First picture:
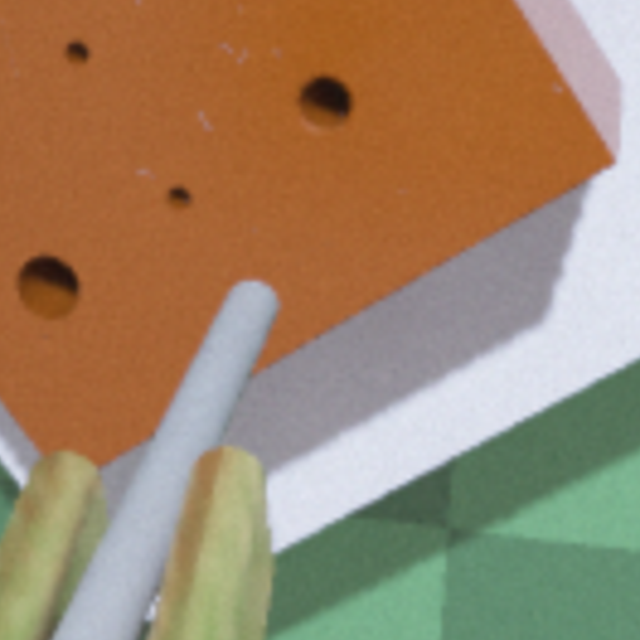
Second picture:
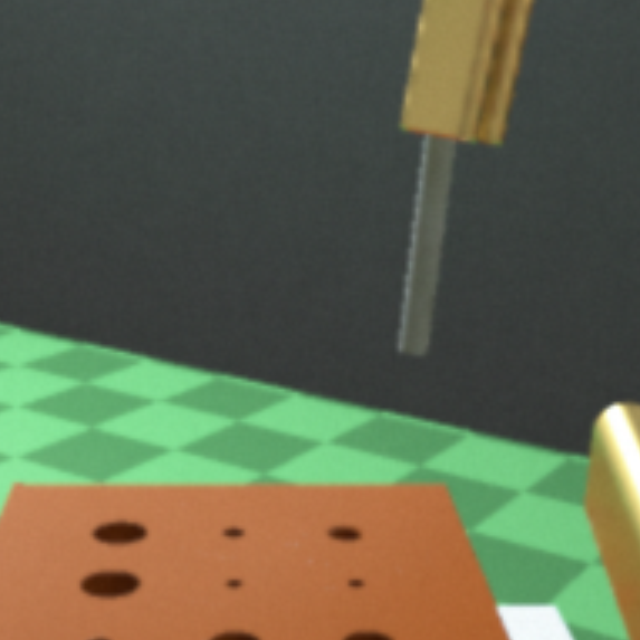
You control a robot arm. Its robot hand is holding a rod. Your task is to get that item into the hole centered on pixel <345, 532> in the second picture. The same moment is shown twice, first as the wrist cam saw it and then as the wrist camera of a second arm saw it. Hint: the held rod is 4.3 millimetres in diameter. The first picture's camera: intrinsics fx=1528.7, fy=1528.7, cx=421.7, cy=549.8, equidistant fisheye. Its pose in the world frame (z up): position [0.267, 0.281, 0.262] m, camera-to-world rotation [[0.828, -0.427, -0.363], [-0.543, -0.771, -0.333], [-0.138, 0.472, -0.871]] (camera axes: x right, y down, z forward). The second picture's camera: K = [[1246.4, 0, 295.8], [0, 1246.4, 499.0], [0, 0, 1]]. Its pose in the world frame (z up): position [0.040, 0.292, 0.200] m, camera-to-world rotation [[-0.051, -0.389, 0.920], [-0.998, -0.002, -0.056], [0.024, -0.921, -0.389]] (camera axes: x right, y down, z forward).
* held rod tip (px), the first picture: (252, 305)
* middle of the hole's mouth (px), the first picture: (324, 104)
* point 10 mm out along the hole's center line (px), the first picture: (302, 126)
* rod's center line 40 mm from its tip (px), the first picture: (130, 564)
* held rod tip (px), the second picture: (412, 350)
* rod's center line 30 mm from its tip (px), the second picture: (439, 144)
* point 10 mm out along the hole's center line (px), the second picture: (348, 476)
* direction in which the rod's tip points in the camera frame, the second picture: [-0.09, 0.93, 0.36]
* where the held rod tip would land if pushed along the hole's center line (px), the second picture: (400, 546)
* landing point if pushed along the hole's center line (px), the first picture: (329, 199)

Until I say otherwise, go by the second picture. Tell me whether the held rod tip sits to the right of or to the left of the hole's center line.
right

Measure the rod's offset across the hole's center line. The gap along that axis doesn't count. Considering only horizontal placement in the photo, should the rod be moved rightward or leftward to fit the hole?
It should be moved leftward.

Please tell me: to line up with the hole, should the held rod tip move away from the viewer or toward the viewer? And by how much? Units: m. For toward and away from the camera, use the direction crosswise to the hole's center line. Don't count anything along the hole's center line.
away, 0.0039 m

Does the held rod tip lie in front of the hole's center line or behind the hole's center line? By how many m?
in front, 0.0039 m
